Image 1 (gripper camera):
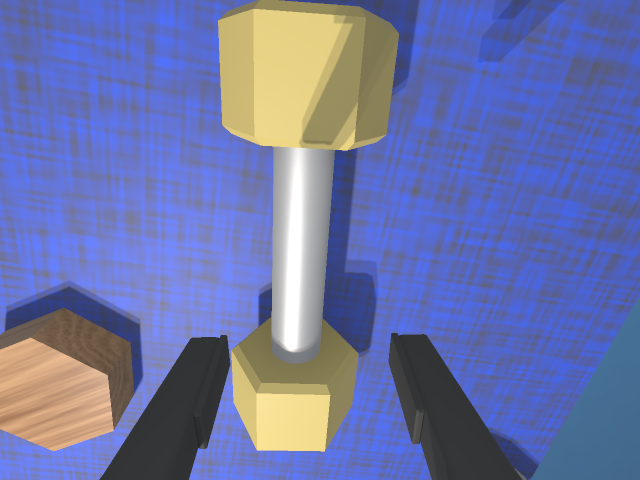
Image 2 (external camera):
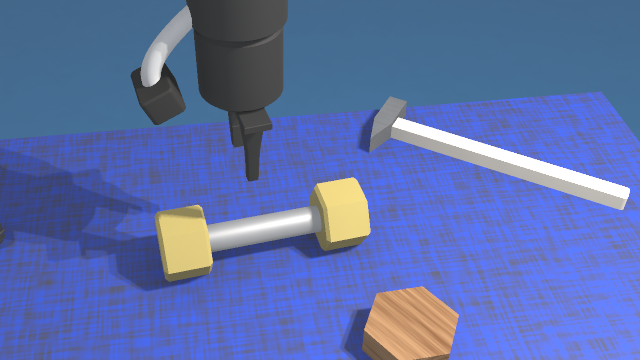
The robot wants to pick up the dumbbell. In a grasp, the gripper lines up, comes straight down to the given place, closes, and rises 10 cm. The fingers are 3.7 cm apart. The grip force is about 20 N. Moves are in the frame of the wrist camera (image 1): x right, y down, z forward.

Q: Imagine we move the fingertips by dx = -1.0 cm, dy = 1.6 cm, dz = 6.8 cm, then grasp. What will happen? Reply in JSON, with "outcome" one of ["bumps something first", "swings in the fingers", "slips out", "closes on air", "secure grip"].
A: {"outcome": "closes on air"}
